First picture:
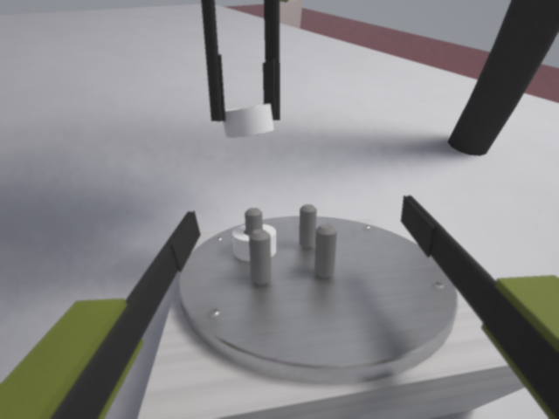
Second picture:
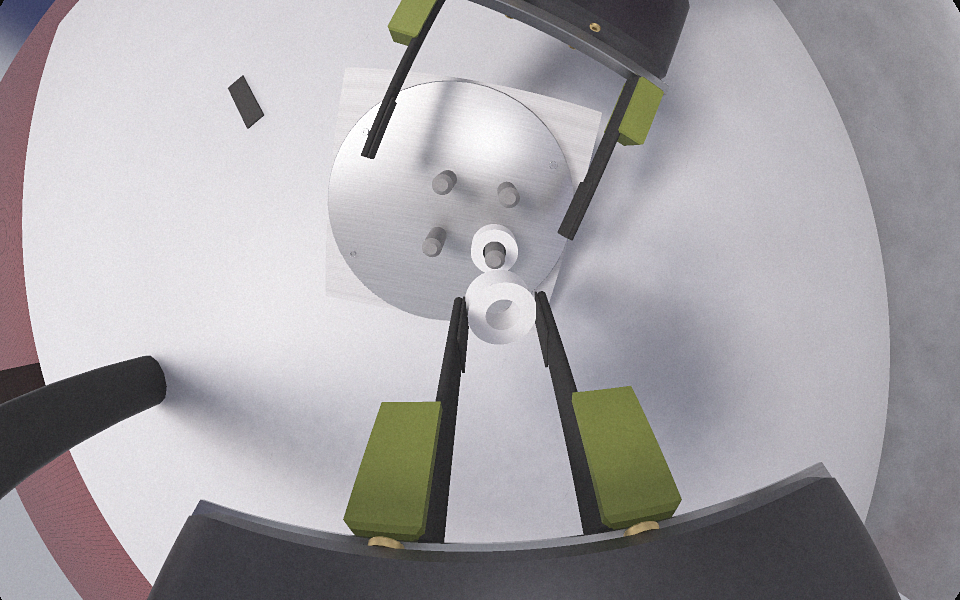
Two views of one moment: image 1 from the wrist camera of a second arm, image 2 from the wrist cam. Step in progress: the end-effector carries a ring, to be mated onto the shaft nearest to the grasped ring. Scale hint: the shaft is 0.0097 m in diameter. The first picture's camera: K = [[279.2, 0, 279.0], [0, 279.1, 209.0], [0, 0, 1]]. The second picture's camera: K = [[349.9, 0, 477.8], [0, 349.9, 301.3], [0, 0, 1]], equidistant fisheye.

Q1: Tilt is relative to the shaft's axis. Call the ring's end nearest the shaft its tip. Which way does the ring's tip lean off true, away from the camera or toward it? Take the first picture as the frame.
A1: Away

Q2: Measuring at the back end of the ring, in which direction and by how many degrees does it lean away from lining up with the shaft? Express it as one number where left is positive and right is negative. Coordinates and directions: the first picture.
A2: +7.6°

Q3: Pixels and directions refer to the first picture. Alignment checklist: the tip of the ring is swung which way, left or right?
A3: right

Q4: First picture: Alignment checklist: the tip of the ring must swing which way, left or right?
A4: left
